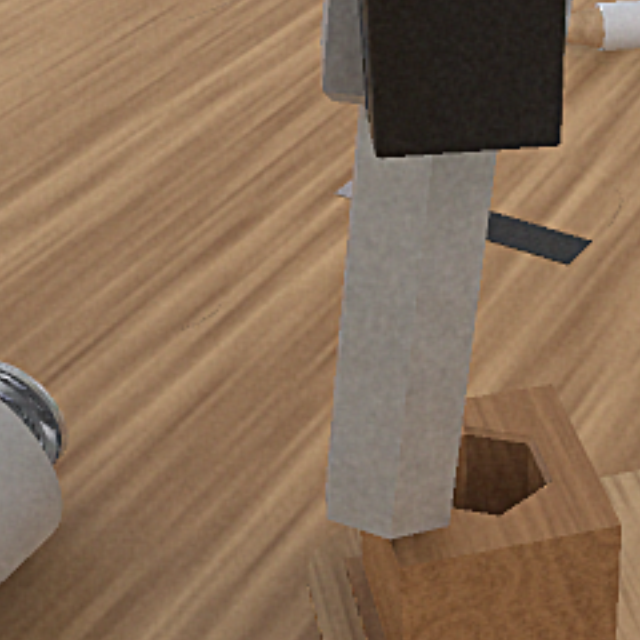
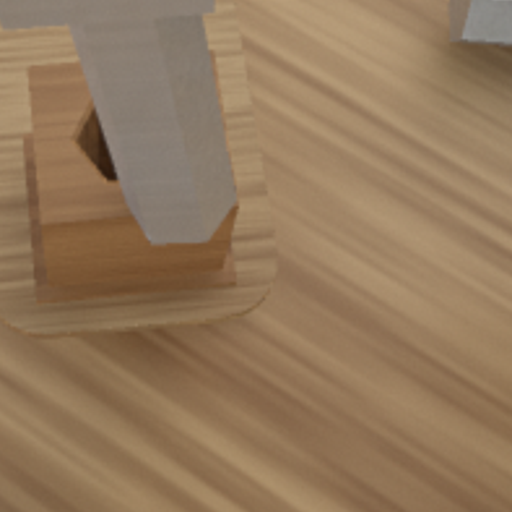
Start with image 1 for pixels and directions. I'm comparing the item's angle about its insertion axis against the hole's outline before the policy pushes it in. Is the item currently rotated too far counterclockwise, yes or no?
No.

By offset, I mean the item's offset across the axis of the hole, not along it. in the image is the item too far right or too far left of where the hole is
too far left

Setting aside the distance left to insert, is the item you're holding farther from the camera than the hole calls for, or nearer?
Nearer

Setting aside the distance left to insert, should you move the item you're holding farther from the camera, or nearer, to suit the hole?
Farther

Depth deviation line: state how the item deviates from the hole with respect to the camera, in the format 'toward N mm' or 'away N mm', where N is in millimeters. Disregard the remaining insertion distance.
toward 7.6 mm

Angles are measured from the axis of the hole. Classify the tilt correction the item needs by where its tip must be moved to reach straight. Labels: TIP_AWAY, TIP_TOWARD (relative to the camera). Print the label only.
TIP_AWAY

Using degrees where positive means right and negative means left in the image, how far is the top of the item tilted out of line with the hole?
9°
